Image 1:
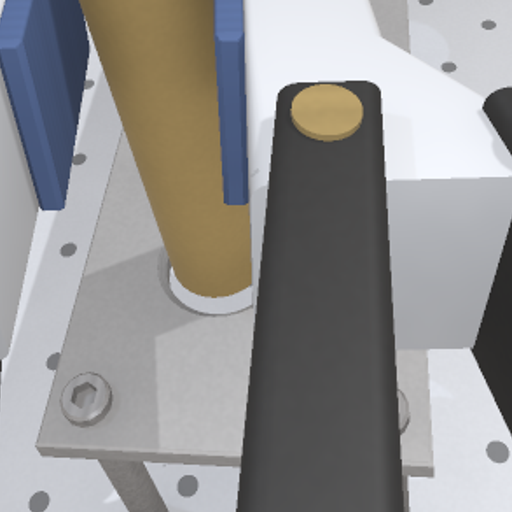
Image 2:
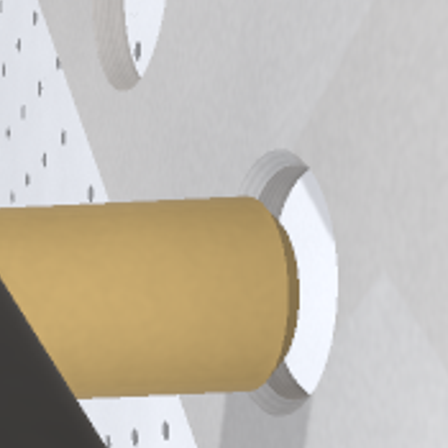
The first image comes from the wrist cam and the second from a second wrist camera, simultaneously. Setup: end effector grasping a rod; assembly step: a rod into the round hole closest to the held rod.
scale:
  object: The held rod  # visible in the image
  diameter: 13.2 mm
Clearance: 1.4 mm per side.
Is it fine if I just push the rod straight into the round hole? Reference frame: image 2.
Yes. It's lined up and straight, so slide it straight in.
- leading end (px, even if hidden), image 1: (221, 260)
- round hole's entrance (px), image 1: (221, 257)
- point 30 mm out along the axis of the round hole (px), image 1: (179, 106)
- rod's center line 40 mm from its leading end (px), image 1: (159, 42)
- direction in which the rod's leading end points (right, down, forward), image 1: [0.16, 0.73, 0.66]
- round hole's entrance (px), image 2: (273, 284)
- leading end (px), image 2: (263, 293)
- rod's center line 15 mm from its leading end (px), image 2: (41, 304)
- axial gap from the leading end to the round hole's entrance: 1.1 mm
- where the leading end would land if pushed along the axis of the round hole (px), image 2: (279, 292)
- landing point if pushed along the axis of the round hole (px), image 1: (222, 264)
